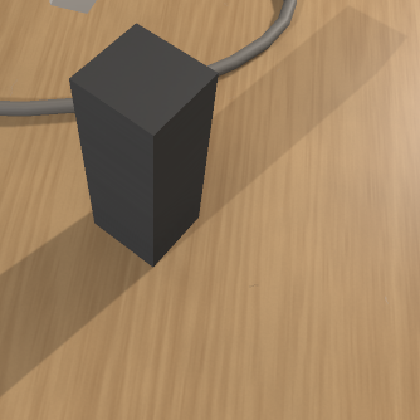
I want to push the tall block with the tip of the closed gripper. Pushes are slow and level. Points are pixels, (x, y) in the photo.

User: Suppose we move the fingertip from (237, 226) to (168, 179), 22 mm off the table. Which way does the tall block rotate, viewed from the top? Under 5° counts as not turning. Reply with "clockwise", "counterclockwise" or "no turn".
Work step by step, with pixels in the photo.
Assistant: In the photo, it goes mostly left.
The center of mass is at (145, 160). Projected to the push's height, it's at (146, 189).
The push's line passes above the center of mass.
Pushing left, above the center of mass, turns it counterclockwise.
Answer: counterclockwise
